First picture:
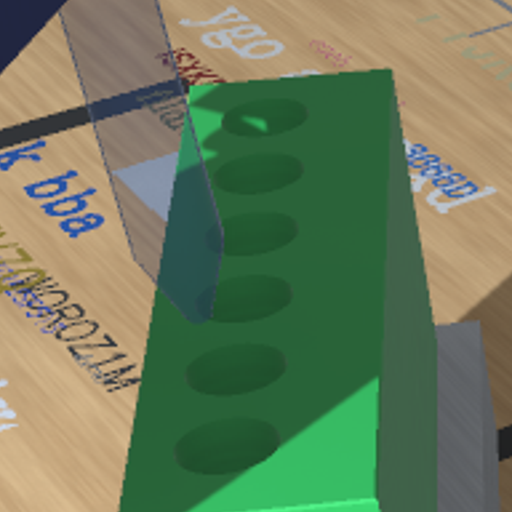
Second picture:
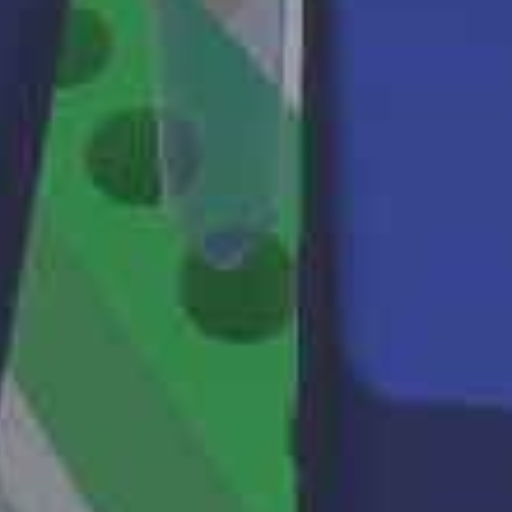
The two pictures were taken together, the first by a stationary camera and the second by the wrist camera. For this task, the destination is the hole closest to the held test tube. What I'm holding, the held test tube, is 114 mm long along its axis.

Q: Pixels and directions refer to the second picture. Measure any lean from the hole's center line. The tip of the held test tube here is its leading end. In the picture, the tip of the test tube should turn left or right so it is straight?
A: left

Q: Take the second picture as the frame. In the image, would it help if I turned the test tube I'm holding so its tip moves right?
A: No

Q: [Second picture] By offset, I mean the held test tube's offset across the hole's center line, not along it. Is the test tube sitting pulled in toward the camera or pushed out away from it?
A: Pulled in toward the camera, 3 mm.

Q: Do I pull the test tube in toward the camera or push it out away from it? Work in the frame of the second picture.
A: Push it out away from the camera, 3 mm.

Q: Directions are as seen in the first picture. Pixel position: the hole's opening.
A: (235, 369)

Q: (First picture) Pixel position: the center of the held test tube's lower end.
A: (200, 318)

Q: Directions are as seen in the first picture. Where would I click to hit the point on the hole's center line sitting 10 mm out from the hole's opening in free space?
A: (224, 315)

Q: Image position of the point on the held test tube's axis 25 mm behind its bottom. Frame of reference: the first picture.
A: (157, 174)

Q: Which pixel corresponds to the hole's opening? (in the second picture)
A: (239, 282)

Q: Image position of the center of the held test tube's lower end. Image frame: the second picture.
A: (225, 256)

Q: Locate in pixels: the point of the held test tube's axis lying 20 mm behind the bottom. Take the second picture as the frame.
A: (222, 154)

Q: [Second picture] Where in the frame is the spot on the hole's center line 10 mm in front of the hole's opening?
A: (245, 237)

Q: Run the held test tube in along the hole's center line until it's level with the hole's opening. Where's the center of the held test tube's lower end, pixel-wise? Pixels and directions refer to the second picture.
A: (220, 302)

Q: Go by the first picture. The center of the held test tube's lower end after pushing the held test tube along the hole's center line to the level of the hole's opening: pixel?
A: (212, 374)

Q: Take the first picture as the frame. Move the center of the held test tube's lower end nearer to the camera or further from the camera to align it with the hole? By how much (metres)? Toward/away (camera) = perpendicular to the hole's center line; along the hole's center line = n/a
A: 0.000 m
